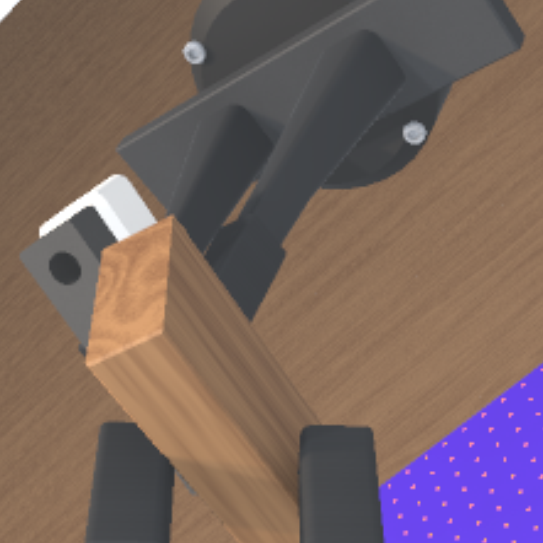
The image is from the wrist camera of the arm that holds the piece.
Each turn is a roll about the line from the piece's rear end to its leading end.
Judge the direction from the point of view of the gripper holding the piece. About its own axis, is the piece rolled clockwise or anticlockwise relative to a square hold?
anticlockwise

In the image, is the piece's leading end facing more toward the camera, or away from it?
away

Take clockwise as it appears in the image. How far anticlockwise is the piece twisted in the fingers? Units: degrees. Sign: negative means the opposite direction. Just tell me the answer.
+31
